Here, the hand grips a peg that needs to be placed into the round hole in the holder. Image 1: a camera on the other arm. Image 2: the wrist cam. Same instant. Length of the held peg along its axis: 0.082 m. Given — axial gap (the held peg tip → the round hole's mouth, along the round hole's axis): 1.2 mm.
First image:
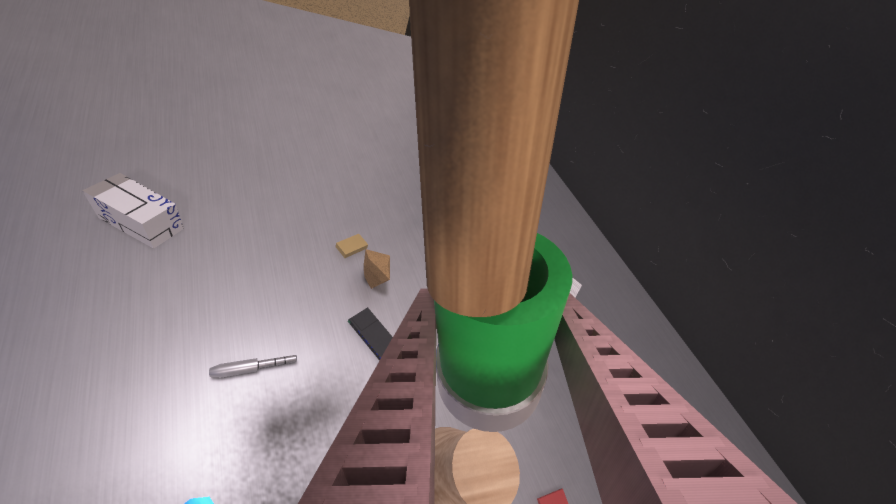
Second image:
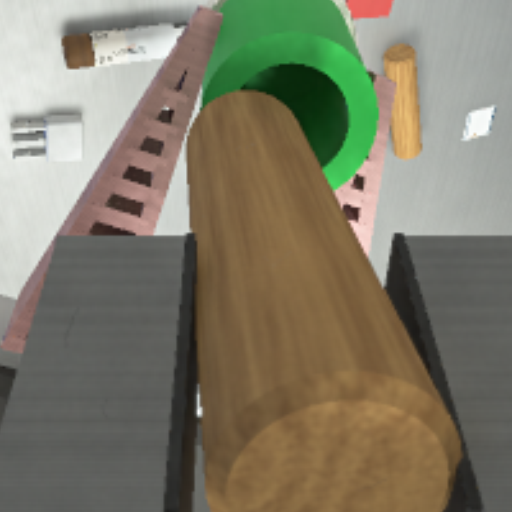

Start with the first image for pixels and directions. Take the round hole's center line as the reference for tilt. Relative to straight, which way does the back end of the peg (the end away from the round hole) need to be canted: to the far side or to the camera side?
Camera side
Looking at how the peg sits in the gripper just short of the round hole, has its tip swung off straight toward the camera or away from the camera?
Its tip has swung 7° toward the camera.
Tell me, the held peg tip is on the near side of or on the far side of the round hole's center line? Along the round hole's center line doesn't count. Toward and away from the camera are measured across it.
Near side
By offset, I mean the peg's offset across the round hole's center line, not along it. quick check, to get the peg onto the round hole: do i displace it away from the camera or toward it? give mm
away from the camera, 6.7 mm
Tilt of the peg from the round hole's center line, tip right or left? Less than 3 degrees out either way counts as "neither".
neither
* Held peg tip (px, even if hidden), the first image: (476, 285)
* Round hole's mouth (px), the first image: (500, 267)
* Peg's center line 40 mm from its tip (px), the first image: (489, 41)
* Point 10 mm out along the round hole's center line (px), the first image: (504, 230)
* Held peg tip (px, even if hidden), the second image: (243, 147)
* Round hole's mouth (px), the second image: (288, 124)
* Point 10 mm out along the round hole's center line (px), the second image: (292, 149)
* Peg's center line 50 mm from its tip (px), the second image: (282, 289)
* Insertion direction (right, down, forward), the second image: [0.00, -0.59, 0.81]
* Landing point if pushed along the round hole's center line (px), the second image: (243, 144)
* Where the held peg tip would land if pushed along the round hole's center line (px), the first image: (475, 289)
